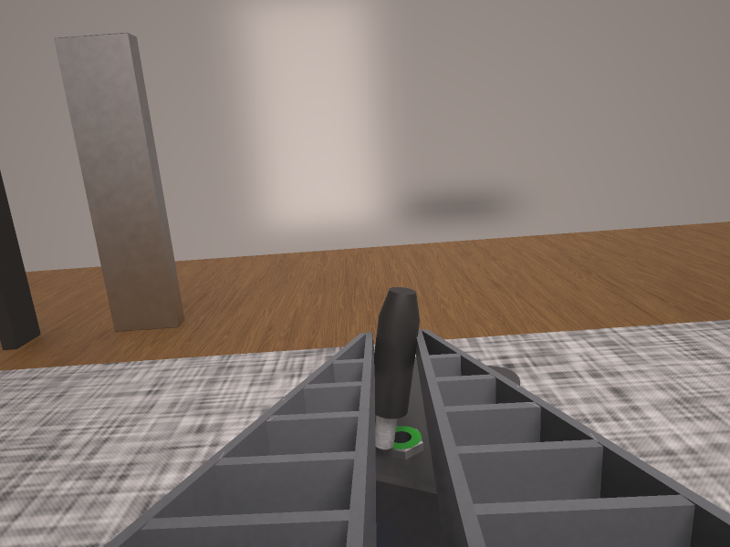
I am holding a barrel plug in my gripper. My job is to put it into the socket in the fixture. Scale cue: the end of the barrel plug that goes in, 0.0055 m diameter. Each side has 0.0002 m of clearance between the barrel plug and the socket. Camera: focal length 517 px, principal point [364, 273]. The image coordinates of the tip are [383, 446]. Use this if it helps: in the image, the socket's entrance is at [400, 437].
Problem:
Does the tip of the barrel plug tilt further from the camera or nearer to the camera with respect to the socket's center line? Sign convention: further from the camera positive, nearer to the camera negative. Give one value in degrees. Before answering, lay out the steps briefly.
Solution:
Tip at [383, 446]
30 mm back along its center line: [396, 340]
If it were straight, that would be at [375, 342]
The difference has a component of 1.7 px further from the camera
At about 1.52 px/mm, that's 1.7 / 1.52 = 1.1 mm
Its tail end leans asin(1.1 / 30) = 2° that way, so its tip points nearer to the camera
Answer: -2
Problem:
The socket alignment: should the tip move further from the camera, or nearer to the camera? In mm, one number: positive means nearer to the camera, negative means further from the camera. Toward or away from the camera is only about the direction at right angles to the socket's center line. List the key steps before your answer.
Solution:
Tip at [383, 446], socket at [400, 437]
Gap along the axis ≈ 0.5 mm
Pushed straight in, it lands at [383, 447]
Its miss has a component of 9.7 px nearer to the camera
Scale that way ≈ 2.11 px/mm
Offset = 9.7 / 2.11 = 4.6 mm
Answer: -4.6
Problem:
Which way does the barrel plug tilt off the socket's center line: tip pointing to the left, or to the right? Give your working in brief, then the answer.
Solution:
Tip at [383, 446]
30 mm back along its center line: [396, 340]
If it were straight, that would be at [375, 342]
The difference has a component of 20.6 px to the right
At about 3.94 px/mm, that's 20.6 / 3.94 = 5.2 mm
Its tail end leans asin(5.2 / 30) = 10° that way, so its tip points to the left
Answer: Left
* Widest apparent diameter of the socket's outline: 21 px
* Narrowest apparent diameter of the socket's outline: 12 px
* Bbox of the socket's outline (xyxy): [390, 431, 411, 443]
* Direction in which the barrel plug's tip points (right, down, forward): [-0.10, 0.97, 0.22]
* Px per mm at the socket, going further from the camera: 2.1
